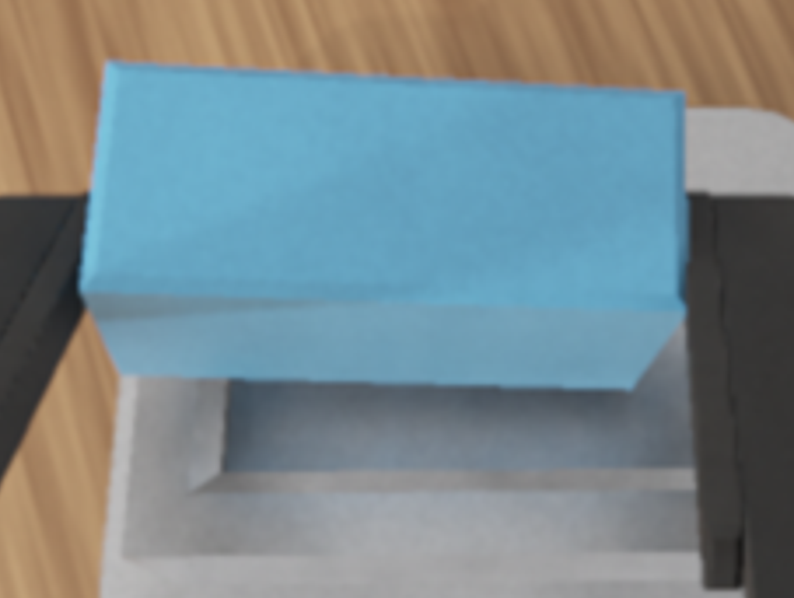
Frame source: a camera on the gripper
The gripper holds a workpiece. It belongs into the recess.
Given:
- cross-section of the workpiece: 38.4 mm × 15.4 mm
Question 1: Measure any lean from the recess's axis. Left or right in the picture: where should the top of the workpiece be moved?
Left
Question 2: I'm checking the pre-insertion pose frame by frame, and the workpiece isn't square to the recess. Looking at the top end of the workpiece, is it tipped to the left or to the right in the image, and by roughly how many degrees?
To the right, about 8°
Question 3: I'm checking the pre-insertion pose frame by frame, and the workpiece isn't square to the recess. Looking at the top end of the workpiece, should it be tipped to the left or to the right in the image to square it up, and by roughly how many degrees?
To the left, about 8°
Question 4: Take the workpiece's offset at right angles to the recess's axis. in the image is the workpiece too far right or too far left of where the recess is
too far left
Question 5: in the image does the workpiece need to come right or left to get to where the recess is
right
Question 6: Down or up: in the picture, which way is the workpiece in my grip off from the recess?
up
